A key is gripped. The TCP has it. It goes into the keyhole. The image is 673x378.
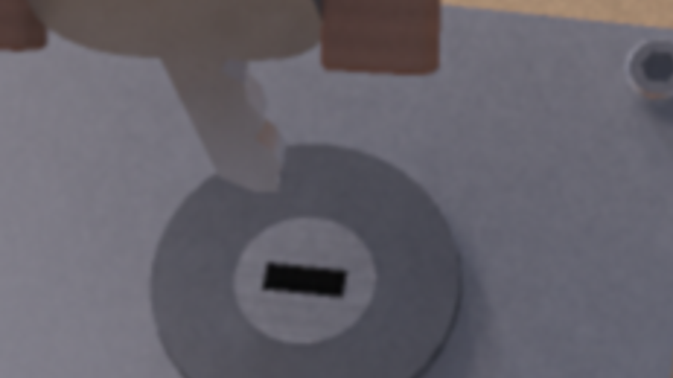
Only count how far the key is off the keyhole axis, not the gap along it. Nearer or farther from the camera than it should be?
farther
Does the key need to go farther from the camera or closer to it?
Closer to the camera, by 1.6 mm.
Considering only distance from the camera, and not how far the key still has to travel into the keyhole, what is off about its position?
It is too far from the camera
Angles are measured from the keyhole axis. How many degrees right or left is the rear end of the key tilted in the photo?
4° left.
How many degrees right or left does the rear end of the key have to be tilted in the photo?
4° right.
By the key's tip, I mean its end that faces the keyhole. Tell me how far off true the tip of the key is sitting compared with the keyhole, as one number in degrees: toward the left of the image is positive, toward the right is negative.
-4°
